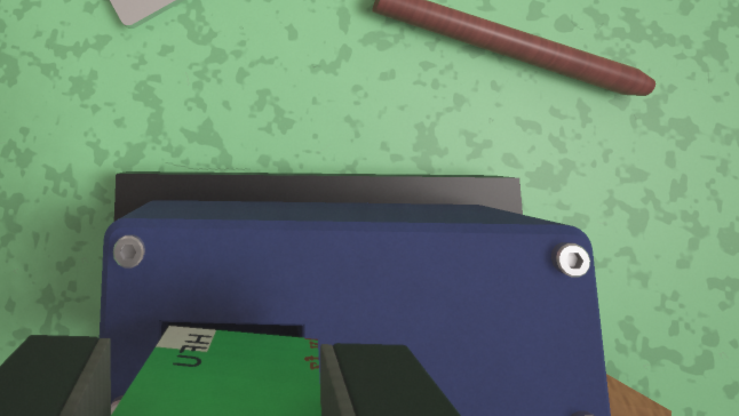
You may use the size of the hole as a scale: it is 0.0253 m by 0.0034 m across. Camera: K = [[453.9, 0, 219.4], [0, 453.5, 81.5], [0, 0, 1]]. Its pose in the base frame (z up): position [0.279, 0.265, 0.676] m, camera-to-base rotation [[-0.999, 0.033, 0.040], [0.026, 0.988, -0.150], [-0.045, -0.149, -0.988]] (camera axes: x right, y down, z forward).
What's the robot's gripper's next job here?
Tilt the held component's tail end 8° to the right and 5° nearer to the camera, pivoting on its leading end. Shift the held component 1.7 mm to the left and 2.6 mm further from the camera. Then guide it straight in.
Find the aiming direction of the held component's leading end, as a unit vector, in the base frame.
[-0.15, -0.07, -0.99]
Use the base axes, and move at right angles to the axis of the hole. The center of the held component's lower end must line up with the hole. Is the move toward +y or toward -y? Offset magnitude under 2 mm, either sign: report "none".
+y
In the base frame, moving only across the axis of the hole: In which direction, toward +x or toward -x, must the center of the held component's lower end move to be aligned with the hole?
+x
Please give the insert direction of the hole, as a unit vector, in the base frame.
[0.00, 0.00, -1.00]
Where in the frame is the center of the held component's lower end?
(241, 338)
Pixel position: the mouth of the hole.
(231, 334)
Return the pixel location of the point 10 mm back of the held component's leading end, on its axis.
(231, 373)
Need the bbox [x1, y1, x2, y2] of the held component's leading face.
[169, 325, 317, 352]
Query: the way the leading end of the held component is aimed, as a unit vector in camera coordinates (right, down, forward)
[0.19, 0.07, 0.98]
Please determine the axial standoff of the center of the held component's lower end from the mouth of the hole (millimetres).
8.4
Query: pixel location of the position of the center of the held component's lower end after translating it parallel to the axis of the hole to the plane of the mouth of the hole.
(241, 319)
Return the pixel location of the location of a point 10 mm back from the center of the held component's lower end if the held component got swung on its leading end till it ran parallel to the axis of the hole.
(241, 368)
